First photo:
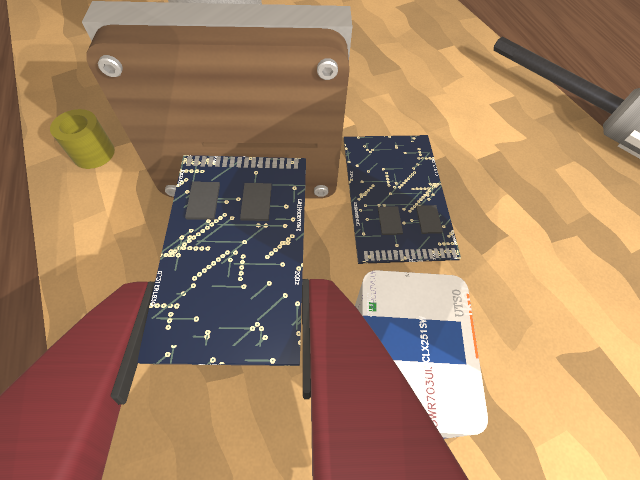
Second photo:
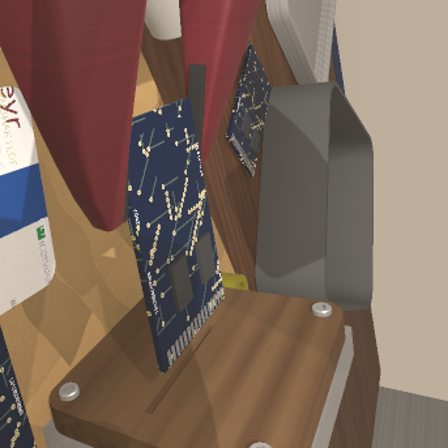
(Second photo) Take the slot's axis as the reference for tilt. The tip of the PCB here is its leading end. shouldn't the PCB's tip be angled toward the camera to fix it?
no
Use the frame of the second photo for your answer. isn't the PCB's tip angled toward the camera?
yes
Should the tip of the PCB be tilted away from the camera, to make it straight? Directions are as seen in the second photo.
Yes
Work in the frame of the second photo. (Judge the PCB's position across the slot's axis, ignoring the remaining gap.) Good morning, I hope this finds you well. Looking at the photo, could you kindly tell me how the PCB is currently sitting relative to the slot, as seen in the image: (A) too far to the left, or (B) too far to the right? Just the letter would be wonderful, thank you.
B
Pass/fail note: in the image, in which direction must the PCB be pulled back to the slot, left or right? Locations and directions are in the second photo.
Left
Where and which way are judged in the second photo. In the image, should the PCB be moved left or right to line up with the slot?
Left
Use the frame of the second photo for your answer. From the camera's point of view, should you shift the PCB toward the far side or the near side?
The near side
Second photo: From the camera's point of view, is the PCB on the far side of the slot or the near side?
The far side
